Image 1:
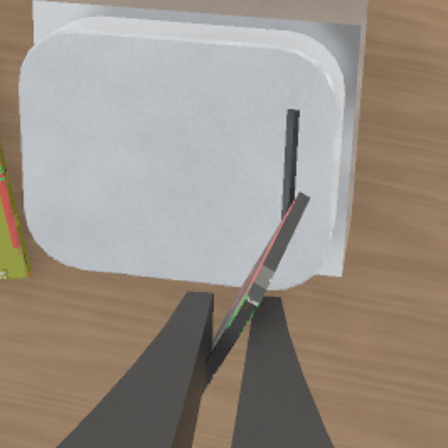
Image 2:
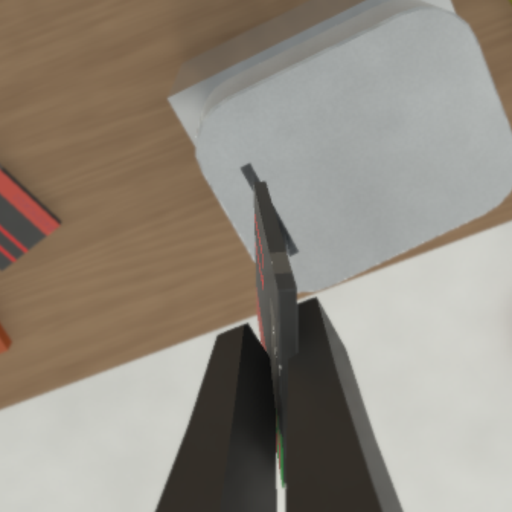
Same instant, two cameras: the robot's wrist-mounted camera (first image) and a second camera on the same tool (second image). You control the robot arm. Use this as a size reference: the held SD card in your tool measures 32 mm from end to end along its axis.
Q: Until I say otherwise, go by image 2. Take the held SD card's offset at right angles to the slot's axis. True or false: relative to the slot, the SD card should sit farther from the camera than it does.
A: True

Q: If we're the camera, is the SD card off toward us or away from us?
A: toward us

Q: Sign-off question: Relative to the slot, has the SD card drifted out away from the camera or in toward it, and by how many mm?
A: In toward the camera, 5.7 mm

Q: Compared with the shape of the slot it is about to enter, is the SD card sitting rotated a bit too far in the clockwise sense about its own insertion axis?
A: Yes

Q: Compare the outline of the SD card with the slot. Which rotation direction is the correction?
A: Counterclockwise

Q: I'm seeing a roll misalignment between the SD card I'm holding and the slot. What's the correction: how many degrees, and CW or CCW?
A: 25° CCW

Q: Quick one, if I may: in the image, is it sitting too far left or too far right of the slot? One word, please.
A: left

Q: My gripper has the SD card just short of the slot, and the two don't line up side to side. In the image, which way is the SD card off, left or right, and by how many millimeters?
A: Left, 2.4 mm

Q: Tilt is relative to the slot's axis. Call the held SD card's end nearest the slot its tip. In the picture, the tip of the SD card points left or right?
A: left

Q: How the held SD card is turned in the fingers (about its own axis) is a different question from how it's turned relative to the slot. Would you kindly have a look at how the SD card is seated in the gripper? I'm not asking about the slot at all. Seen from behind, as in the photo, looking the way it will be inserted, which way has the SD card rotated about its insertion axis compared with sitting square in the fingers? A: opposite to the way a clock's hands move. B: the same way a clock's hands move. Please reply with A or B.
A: B

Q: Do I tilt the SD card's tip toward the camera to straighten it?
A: Yes.
